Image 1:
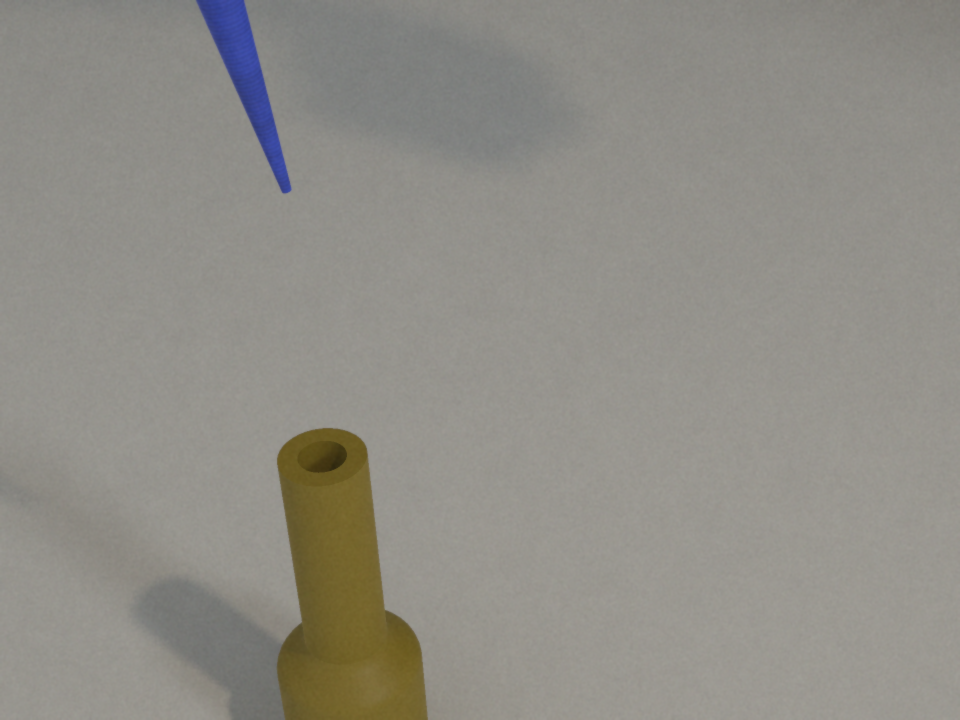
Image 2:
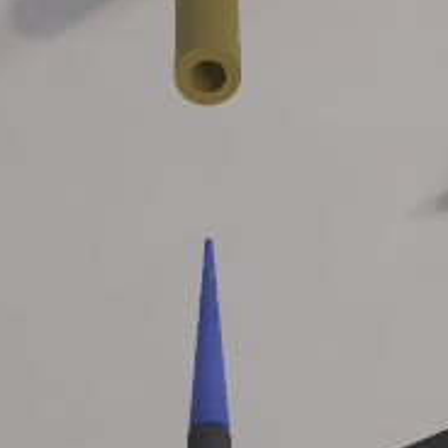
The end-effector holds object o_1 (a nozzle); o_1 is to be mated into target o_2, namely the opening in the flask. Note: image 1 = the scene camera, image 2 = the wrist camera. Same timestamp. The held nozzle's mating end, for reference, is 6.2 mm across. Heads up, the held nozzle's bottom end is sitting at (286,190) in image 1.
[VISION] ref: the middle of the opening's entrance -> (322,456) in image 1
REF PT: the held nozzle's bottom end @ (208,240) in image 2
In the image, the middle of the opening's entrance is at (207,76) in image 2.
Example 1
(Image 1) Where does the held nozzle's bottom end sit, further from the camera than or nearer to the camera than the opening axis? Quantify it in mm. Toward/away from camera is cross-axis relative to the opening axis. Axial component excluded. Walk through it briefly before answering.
Image 1: leading end at (286,190), opening at (322,456)
Image 2: leading end at (208,240), opening at (207,76)
Let g be the gap along the axis, d the offset away from image 1's camera, and s the offset to the right in image 1
s ≈ 0.0 mm
In image 1 it looks 31.7 mm out along the axis: 0.77 g + 0.63 d = 31.7
In image 2 it looks -0.1 mm across the axis (right is positive): -0.99 d + 0.11 s = -0.1
Solving: g = 41.1 mm, d = 0.1 mm
Answer: further, 0.1 mm
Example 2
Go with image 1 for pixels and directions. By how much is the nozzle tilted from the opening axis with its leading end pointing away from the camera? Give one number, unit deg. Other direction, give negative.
1
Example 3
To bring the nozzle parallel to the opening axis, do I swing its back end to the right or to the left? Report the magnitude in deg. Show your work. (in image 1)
Leading end at (286,190)
20 mm back along its center line: (234,39)
If it were straight, that would be at (265,32)
The difference has a component of 32.1 px to the left
At about 9.14 px/mm, that's 32.1 / 9.14 = 3.5 mm
Its back end leans asin(3.5 / 20) = 10° that way, so its leading end points to the right
Answer: right, 10°
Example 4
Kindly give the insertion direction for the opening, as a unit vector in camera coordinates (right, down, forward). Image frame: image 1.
[0.04, 0.81, 0.59]
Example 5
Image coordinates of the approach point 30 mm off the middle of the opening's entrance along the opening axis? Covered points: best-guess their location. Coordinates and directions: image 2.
(209,192)
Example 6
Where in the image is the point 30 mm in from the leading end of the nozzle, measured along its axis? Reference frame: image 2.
(209,410)
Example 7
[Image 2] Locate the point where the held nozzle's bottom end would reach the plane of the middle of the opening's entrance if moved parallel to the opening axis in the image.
(207,76)
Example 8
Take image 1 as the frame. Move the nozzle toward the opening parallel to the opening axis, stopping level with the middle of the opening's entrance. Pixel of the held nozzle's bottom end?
(322,455)
